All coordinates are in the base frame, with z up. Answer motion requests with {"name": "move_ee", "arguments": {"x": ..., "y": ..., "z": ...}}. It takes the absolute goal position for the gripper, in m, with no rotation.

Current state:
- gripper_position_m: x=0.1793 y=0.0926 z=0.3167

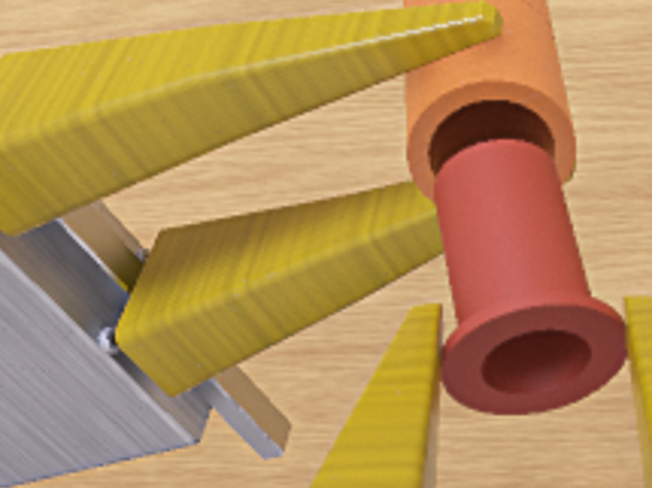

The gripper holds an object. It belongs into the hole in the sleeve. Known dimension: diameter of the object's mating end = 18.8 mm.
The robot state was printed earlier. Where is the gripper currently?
x=0.1793 y=0.0926 z=0.3167
